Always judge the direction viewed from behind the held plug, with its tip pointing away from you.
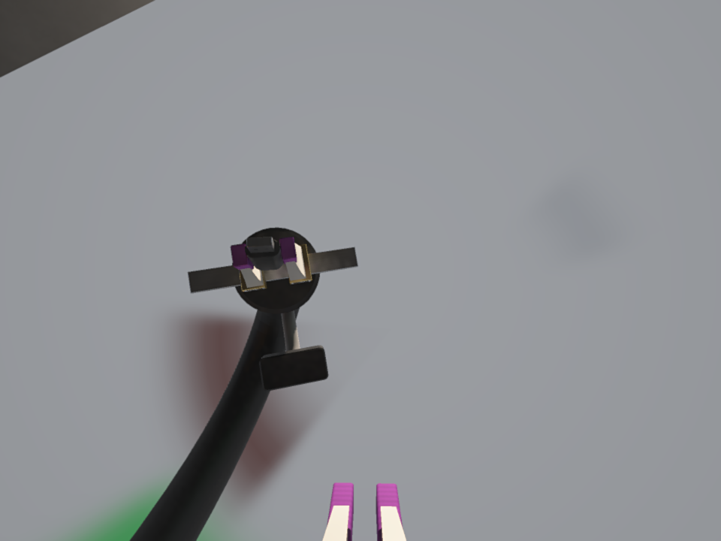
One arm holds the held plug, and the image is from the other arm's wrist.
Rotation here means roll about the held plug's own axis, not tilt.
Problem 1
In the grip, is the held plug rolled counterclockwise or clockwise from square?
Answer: counterclockwise
